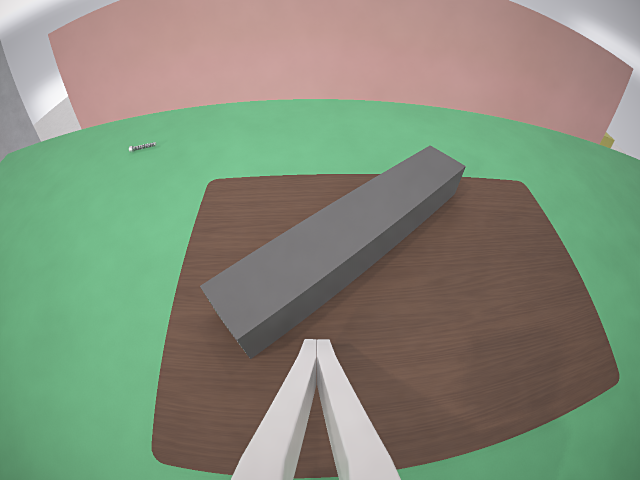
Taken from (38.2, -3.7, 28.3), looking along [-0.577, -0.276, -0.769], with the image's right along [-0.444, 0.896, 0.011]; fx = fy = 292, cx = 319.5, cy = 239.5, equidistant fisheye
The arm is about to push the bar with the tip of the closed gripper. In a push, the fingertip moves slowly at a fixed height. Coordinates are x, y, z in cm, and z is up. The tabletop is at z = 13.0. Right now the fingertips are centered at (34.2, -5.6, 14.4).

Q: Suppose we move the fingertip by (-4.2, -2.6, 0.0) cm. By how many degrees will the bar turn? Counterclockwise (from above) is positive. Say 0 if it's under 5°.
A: -12
